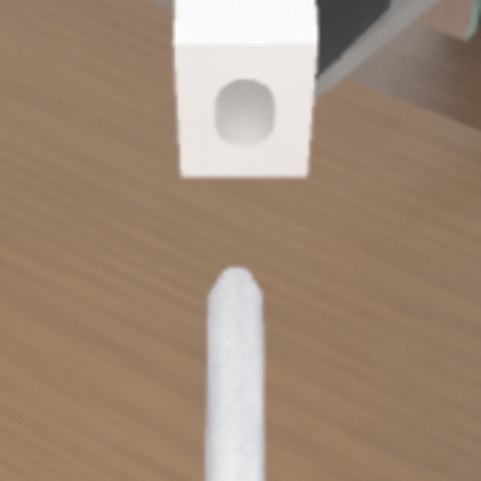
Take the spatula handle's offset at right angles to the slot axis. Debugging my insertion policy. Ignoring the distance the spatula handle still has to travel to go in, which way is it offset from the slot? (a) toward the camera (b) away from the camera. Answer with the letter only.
a
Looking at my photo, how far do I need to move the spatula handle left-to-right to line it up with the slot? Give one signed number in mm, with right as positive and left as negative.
+1.2 mm
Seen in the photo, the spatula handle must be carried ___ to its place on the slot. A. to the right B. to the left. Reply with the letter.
A
